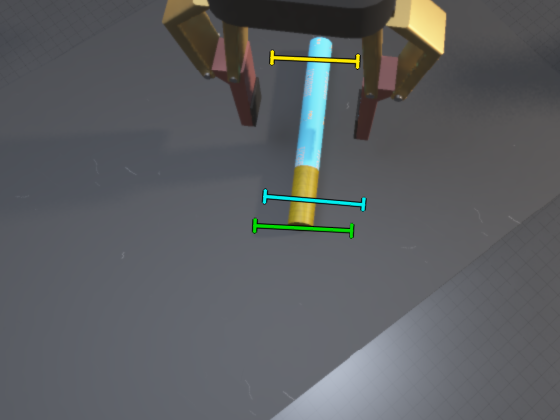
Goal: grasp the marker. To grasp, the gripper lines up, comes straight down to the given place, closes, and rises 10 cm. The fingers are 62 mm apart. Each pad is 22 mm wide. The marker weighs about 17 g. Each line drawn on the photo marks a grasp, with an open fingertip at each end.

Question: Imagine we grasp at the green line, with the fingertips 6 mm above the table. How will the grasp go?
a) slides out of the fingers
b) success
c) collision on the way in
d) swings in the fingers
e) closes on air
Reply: b
